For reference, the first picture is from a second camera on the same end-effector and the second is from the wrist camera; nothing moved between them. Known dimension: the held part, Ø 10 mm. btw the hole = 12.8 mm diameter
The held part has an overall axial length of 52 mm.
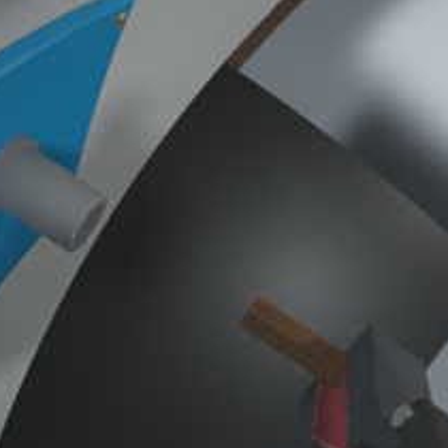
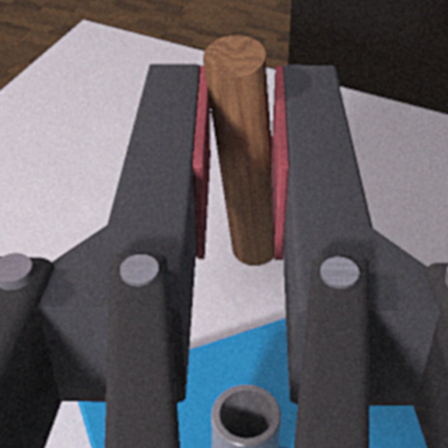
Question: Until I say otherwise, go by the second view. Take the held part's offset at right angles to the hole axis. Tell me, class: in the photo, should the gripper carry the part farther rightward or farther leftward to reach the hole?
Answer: It should carry it farther leftward.
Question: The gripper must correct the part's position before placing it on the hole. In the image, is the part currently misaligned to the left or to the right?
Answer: To the right
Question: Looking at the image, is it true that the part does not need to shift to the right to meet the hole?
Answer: Yes
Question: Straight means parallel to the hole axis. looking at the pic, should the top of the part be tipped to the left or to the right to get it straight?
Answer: right
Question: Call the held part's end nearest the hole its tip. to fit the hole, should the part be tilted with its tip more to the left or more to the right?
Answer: left
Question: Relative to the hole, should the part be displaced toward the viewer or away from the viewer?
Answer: Toward the viewer
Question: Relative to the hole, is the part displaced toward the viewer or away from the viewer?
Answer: Away from the viewer
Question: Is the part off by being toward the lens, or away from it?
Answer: Away from the lens, 10 mm.
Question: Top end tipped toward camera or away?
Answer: toward
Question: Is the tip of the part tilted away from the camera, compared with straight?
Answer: Yes
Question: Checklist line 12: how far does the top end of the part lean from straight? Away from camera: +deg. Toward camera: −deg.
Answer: -9°
